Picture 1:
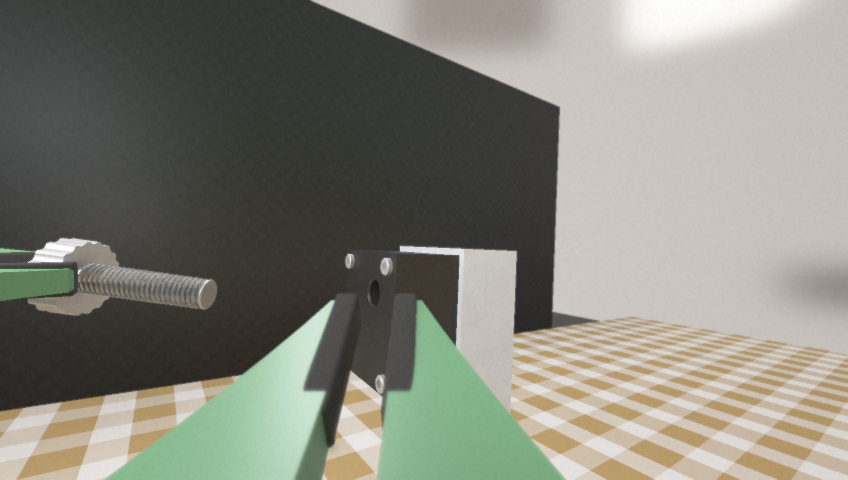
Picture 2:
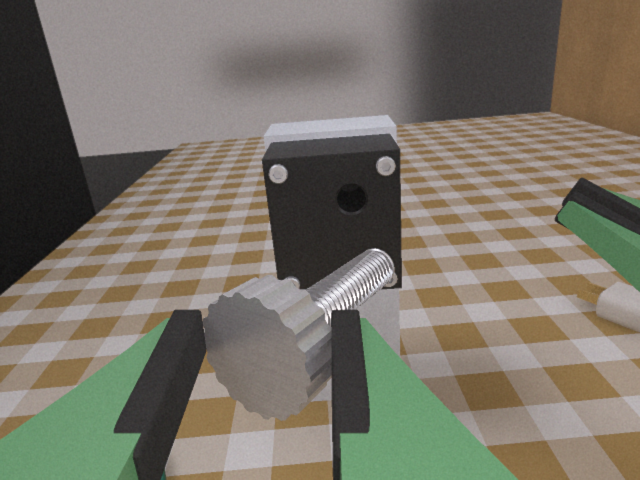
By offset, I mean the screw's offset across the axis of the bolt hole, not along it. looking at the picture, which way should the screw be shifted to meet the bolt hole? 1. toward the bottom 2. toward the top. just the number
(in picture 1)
1
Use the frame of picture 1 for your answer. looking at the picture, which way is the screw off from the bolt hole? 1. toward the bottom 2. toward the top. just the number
2
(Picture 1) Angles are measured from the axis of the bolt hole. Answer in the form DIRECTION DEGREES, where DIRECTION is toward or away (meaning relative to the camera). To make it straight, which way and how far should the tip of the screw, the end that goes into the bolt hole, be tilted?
away 31.1
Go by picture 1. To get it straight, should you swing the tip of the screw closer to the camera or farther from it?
farther
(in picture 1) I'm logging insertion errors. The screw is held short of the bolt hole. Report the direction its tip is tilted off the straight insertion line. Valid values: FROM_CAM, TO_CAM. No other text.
TO_CAM
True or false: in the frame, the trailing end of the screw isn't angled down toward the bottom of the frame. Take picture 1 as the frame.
True
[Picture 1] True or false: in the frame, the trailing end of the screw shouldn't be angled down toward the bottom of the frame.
False
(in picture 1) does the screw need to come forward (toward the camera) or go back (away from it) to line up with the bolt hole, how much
back, 4.0 mm
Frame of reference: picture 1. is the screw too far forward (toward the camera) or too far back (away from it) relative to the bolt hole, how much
too far forward, 4.0 mm
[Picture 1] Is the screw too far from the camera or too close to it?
Too close to the camera, by 4.0 mm.
